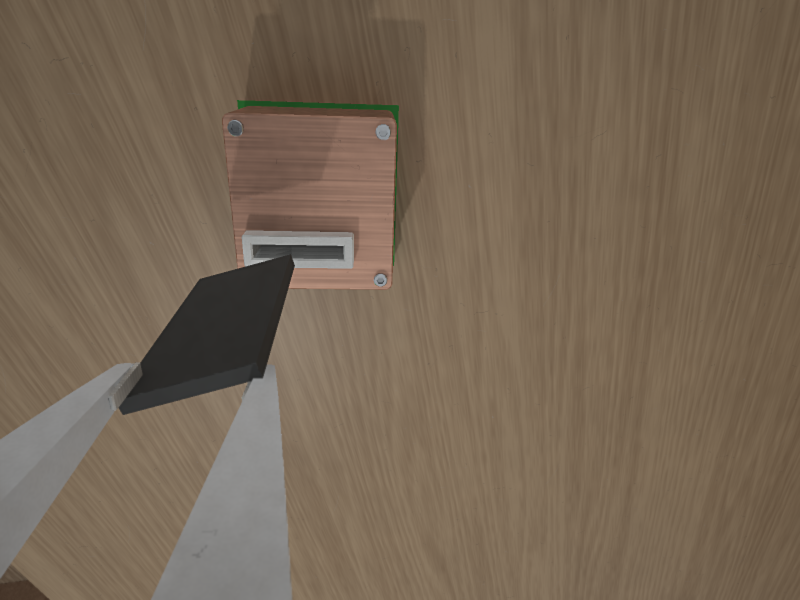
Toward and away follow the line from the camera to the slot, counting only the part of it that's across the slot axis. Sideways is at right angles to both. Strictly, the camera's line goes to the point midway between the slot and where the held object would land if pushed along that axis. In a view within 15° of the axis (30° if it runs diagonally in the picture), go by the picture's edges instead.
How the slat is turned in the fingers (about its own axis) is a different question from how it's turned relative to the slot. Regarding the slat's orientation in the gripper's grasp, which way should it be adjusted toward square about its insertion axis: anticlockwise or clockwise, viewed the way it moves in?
Clockwise

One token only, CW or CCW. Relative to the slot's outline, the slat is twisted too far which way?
CCW

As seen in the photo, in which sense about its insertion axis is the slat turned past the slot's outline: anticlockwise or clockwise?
anticlockwise

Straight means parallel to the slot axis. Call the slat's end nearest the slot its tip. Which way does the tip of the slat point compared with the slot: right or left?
Left

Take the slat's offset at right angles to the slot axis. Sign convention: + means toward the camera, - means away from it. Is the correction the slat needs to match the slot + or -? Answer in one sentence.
The correction is +.

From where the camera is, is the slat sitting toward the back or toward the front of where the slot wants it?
back

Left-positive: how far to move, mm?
-14.5 mm

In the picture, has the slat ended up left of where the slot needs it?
Yes

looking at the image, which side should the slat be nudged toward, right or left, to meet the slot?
right
